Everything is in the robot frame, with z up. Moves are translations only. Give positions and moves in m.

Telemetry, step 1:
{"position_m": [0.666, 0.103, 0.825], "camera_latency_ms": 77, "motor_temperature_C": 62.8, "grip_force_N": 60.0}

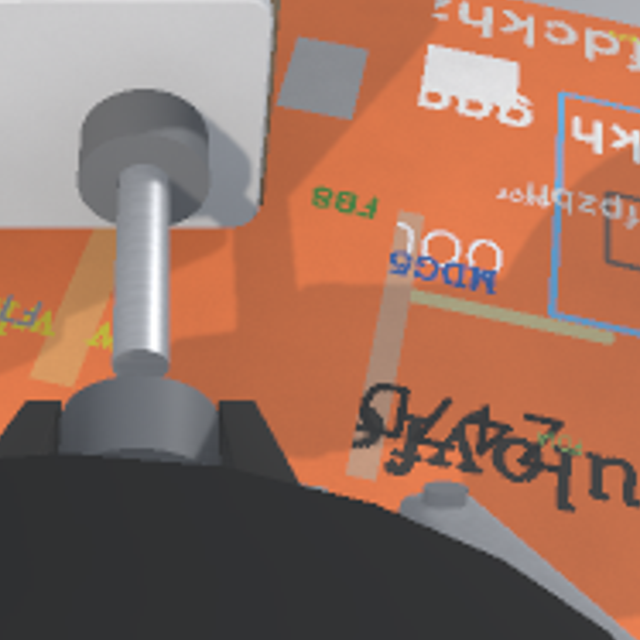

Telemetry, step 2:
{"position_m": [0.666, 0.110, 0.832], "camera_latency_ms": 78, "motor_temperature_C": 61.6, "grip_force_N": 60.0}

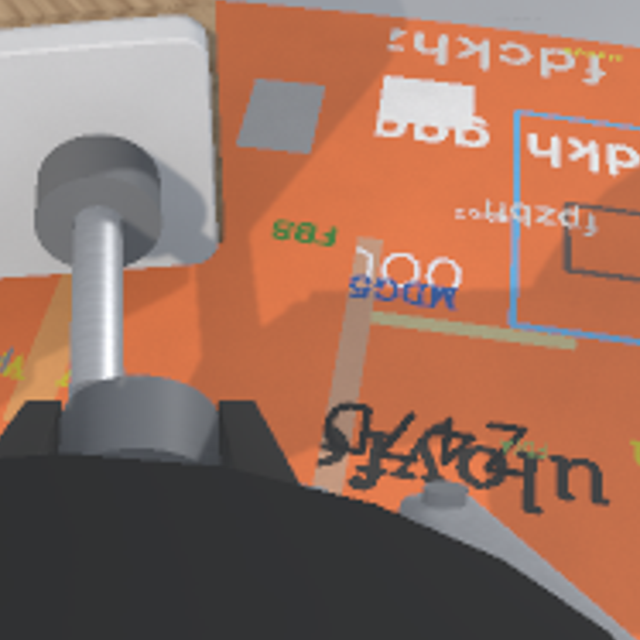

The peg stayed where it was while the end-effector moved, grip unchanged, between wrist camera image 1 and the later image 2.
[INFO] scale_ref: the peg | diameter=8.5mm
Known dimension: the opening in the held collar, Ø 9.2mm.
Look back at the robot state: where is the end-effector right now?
[0.666, 0.110, 0.832]

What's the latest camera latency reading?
78 ms

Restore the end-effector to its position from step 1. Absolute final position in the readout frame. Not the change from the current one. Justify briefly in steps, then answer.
Now at [0.666, 0.110, 0.832]
Move by [0.000, -0.007, -0.007]
x: 0.666 + 0.000 = 0.666
y: 0.110 - 0.007 = 0.103
z: 0.832 - 0.007 = 0.825
=> [0.666, 0.103, 0.825]
